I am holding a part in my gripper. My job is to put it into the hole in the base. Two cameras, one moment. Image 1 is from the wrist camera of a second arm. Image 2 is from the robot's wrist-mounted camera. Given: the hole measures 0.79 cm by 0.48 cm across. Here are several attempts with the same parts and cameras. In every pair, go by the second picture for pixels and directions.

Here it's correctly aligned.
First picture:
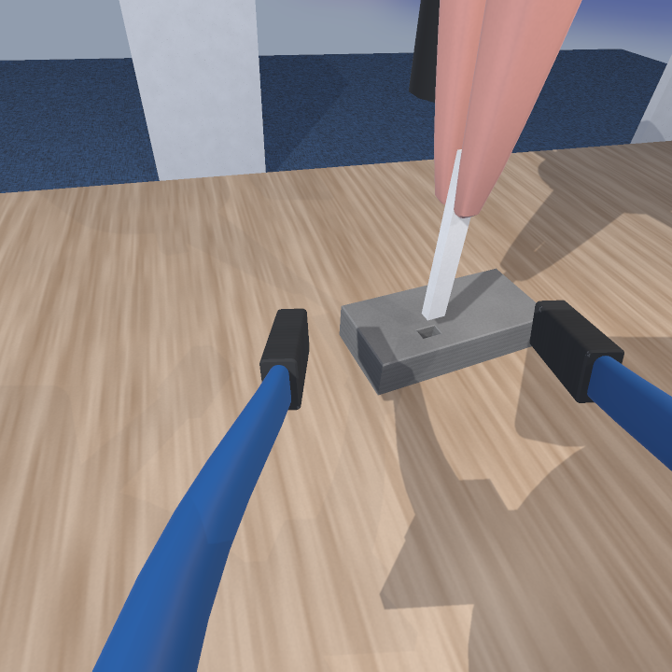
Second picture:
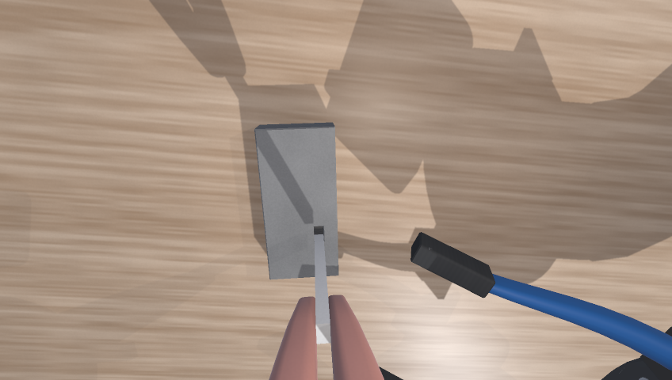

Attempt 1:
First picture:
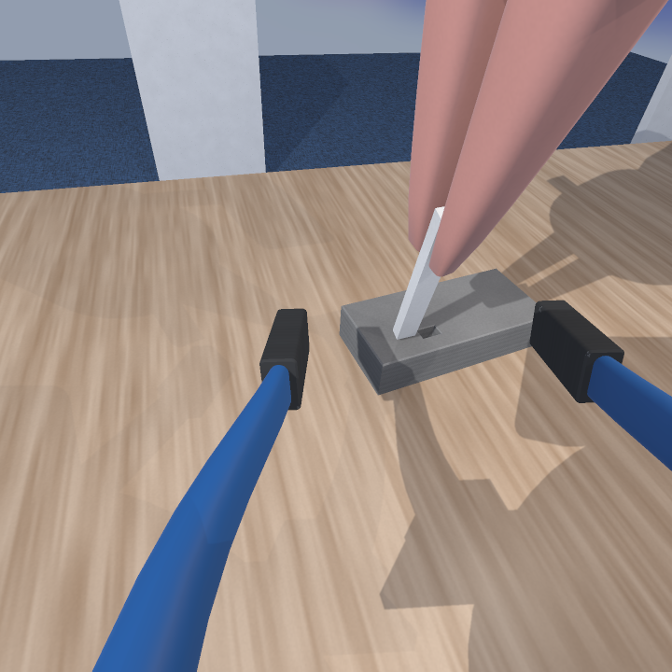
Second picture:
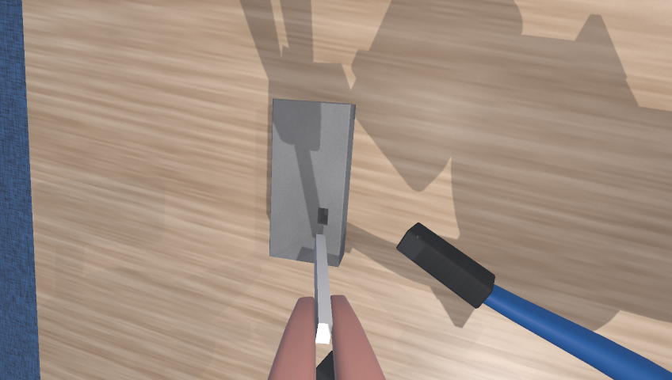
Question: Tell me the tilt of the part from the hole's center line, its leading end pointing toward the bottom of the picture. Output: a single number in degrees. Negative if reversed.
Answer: -6
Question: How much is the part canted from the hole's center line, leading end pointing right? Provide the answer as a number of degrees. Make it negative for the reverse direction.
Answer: -15
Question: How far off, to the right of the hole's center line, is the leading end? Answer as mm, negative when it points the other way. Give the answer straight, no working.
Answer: -0.8
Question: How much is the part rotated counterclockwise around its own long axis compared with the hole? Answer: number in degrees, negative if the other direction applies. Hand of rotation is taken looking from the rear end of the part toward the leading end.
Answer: -5
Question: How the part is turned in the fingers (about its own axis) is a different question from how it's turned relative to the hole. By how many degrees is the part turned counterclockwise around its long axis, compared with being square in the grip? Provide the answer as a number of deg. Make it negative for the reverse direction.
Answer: -10
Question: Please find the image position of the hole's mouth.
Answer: (322, 216)
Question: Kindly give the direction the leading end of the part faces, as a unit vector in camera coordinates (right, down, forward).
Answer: [-0.07, -0.31, 0.95]
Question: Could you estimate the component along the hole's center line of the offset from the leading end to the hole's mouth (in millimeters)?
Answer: 3.1
